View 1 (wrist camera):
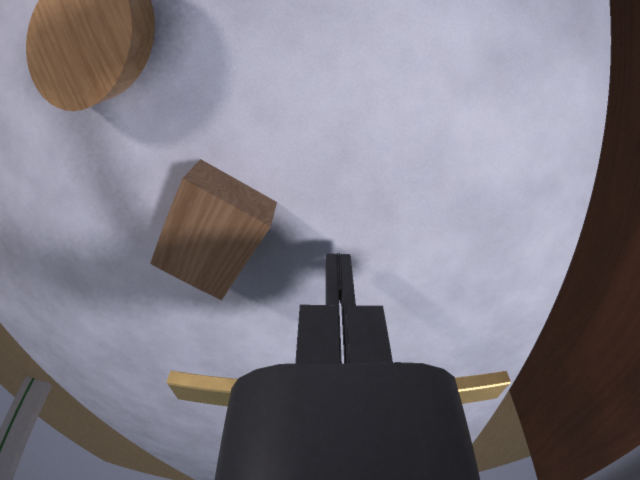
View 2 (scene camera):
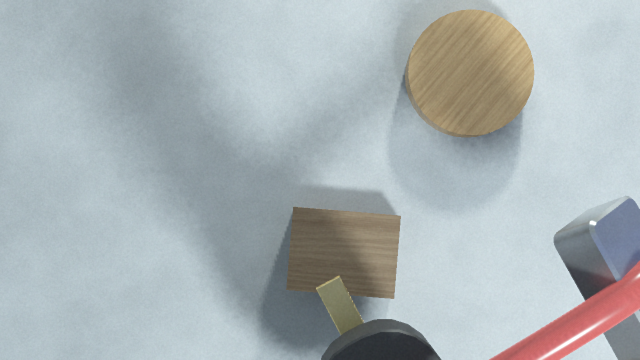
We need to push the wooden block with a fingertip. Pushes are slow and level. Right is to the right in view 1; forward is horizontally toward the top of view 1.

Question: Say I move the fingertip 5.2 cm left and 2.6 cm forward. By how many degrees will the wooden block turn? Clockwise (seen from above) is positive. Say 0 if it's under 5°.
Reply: -29
